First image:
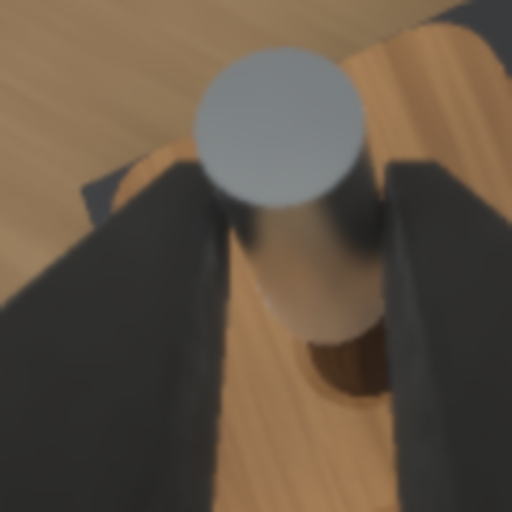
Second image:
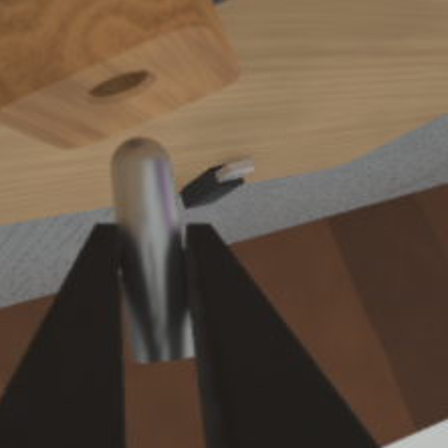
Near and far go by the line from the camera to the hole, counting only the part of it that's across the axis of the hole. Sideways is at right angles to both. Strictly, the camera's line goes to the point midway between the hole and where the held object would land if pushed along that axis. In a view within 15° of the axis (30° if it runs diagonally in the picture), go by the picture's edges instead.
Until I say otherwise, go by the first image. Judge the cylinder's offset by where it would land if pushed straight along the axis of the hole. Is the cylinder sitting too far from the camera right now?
Yes
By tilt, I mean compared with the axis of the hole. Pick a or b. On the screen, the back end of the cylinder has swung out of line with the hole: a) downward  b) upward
b
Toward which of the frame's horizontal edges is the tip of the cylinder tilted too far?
Toward the bottom edge
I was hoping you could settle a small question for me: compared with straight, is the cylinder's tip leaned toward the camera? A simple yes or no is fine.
No
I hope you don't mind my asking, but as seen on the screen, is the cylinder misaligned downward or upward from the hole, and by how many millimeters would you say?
Upward, 1.5 mm
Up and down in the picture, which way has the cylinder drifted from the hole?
Up
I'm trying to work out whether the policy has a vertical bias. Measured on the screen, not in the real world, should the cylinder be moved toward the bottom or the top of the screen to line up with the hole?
Bottom
